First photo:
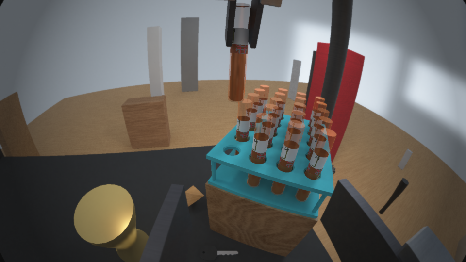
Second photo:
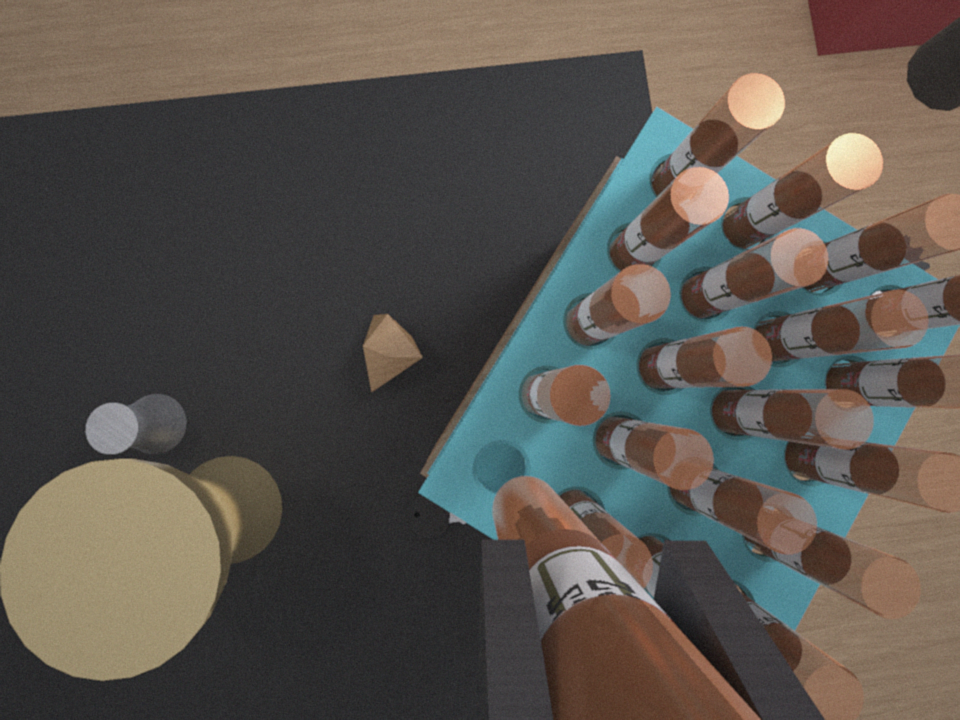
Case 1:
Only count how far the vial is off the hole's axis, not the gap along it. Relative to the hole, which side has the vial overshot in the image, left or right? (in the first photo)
Right
